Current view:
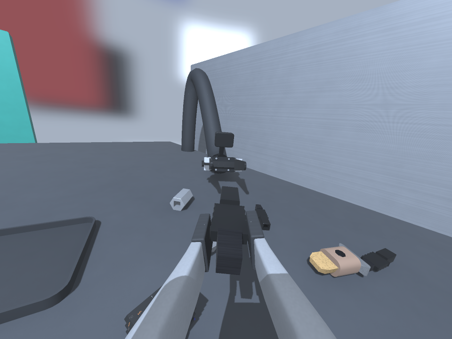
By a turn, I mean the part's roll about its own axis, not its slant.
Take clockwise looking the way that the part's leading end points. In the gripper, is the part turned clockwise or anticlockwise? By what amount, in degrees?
10.4° clockwise

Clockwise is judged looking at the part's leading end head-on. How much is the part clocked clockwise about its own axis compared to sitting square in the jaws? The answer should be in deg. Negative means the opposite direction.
-10.4
